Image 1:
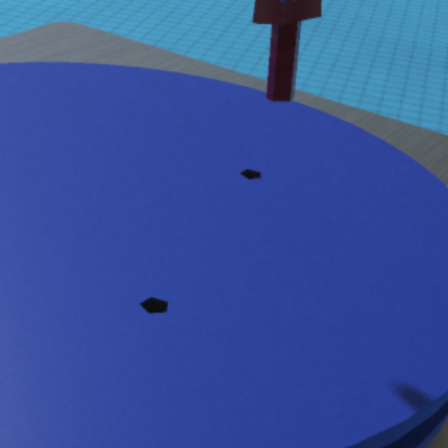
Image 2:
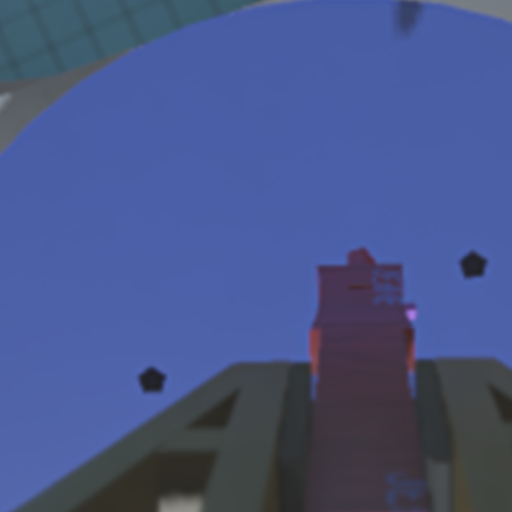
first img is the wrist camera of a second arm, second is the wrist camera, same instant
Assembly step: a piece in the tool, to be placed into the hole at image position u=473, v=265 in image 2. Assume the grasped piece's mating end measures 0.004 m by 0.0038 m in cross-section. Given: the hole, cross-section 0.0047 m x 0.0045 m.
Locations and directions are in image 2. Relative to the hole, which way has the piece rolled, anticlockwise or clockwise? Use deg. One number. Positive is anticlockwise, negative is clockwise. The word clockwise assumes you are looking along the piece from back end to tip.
-18

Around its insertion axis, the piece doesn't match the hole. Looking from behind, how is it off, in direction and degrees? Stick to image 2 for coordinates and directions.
Clockwise by 18°

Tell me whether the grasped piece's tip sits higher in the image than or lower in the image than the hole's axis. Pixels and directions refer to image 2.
Higher

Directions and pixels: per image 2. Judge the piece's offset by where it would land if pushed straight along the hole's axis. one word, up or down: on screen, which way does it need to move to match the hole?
down

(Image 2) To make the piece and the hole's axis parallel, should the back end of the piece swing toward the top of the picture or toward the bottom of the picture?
Up

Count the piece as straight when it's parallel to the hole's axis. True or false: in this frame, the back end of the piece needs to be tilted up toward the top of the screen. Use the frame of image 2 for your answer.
True

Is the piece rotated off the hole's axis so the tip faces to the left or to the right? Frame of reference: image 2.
Right

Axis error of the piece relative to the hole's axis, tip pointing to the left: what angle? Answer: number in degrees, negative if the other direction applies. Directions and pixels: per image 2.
-3
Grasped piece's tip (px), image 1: (280, 99)
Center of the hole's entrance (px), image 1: (154, 305)
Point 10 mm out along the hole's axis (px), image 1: (161, 249)
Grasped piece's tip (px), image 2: (359, 261)
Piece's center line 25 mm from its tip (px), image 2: (361, 320)
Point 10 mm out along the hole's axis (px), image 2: (484, 270)
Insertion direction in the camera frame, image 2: [-0.02, -0.09, 1.00]
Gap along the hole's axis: 28.4 mm
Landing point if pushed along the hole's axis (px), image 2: (347, 246)
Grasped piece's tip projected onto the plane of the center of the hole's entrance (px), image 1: (244, 269)
